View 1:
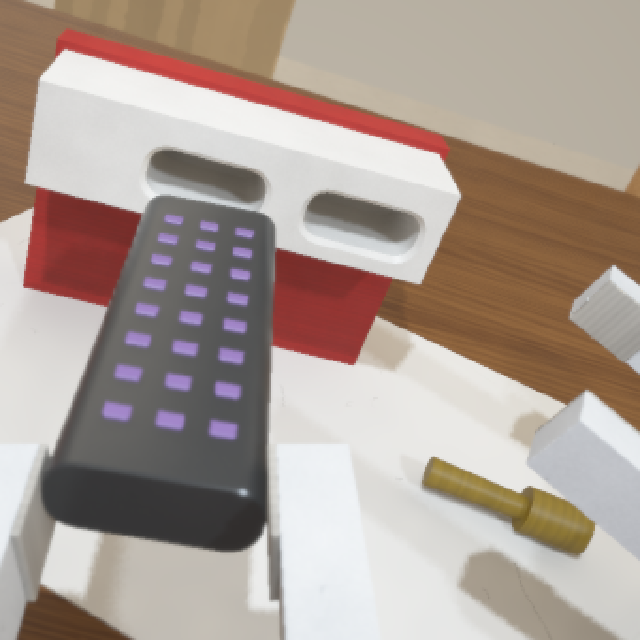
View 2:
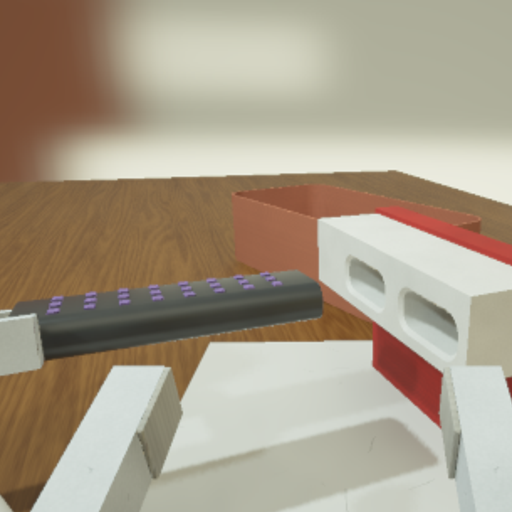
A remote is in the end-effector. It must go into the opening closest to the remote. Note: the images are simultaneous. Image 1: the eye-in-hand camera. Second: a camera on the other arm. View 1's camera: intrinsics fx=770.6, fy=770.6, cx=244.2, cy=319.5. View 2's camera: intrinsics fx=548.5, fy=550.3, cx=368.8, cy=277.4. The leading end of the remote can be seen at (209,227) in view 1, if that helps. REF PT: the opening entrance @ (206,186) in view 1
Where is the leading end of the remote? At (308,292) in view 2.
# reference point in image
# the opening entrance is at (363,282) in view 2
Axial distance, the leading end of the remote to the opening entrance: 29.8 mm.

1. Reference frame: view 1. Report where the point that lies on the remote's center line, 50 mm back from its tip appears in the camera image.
(192,314)

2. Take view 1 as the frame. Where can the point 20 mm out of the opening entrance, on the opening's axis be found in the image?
(202,211)

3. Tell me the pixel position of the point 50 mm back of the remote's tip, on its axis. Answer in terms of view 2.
(195,307)

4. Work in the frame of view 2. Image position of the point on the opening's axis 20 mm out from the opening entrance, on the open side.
(325,288)

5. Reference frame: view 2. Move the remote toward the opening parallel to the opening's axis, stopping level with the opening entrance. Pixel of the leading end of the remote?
(366,284)

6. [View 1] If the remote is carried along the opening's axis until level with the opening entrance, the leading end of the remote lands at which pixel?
(214,188)

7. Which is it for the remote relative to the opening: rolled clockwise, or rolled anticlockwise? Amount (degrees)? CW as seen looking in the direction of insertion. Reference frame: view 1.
anticlockwise, 5°

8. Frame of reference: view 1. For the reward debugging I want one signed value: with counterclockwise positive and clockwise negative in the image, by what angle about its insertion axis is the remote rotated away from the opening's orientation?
5°

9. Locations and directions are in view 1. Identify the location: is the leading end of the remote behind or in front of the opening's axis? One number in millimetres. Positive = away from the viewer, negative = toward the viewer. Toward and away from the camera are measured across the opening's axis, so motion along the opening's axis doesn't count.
0

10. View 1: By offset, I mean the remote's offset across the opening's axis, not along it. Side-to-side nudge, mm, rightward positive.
-3 mm

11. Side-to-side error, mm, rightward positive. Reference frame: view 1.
3 mm

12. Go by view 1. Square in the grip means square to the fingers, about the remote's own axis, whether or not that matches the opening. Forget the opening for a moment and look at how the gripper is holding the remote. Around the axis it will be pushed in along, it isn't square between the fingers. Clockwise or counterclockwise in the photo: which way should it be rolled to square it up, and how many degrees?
counterclockwise, 10 degrees

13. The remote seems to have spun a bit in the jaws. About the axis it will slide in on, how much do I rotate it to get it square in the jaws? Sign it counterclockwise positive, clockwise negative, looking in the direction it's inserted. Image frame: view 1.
10°

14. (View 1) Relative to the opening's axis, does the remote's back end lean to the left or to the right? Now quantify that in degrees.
left, 2°

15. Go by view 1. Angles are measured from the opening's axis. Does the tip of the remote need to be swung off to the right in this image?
No.

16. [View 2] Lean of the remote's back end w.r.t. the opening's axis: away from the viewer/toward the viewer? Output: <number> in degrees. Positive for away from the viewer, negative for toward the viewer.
2

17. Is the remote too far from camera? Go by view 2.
No

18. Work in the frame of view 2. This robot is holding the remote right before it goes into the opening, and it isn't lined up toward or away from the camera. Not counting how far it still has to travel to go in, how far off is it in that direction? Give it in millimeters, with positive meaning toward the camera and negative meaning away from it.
+3 mm
